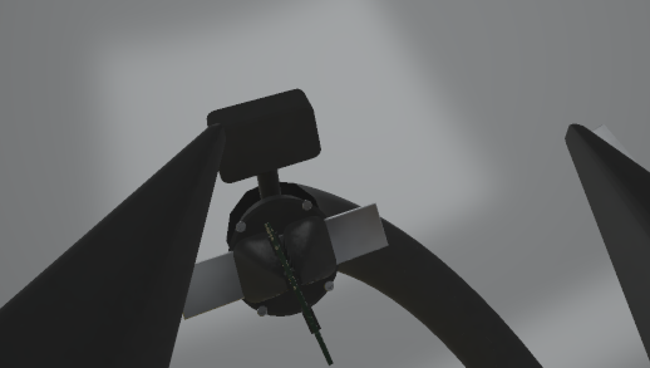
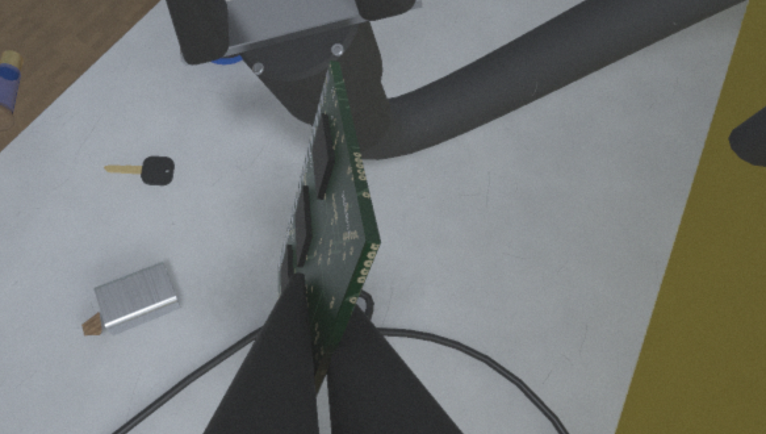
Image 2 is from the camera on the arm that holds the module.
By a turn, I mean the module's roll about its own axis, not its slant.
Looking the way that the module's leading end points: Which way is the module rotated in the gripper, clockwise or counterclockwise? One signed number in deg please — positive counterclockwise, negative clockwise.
-10

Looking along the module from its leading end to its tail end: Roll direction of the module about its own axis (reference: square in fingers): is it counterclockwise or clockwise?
counterclockwise

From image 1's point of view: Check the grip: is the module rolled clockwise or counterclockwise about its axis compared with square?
counterclockwise

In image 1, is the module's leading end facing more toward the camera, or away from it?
toward

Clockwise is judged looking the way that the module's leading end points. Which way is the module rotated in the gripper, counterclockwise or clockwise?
clockwise
